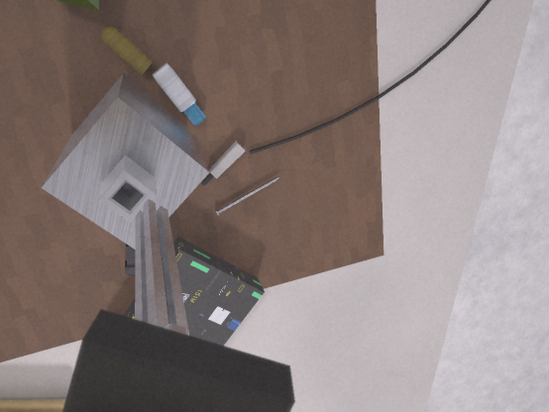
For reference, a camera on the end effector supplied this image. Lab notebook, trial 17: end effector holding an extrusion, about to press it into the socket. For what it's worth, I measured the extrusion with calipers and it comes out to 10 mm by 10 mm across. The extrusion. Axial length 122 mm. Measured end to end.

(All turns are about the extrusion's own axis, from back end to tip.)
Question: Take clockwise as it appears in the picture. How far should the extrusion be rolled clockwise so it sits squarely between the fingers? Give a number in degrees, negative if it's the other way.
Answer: -17.2
